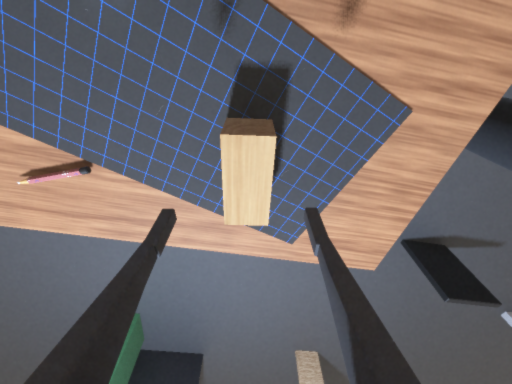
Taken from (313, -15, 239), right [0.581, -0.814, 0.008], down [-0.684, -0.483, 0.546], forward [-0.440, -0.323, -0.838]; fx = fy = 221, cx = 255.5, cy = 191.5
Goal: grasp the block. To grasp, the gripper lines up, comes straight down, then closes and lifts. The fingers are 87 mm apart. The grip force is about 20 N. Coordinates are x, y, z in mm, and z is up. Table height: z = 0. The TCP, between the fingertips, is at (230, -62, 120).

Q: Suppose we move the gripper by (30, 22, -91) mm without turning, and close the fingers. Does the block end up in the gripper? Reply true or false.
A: false
